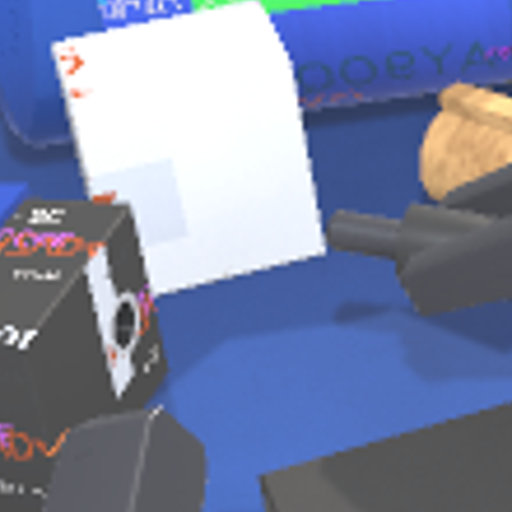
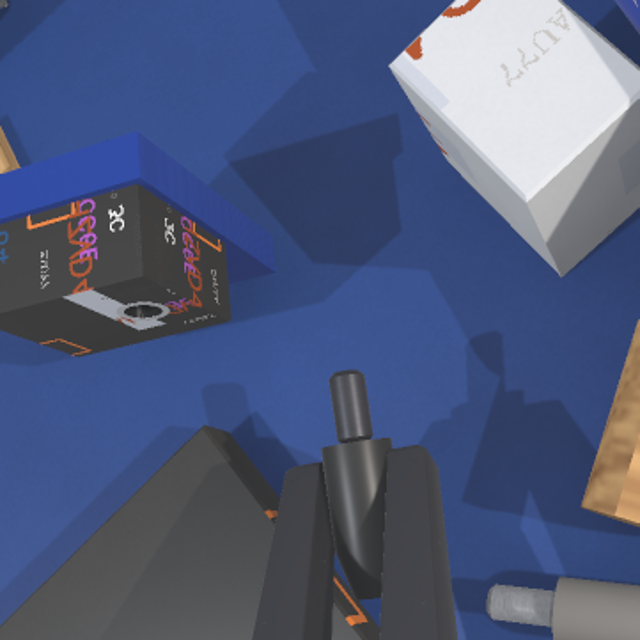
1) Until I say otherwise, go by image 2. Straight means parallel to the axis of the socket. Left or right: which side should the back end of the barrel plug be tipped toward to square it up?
Left
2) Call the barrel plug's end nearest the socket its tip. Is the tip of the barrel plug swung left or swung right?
It's swung left.
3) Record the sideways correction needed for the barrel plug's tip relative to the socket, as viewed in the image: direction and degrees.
Right, 3°
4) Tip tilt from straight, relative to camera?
7° toward the camera.
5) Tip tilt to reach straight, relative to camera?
7° away from the camera.
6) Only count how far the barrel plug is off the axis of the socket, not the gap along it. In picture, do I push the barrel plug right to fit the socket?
No
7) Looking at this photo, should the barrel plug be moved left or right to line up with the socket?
It should be moved left.
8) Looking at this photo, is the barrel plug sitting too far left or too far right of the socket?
It's sitting too far right.
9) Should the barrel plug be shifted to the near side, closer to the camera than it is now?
No
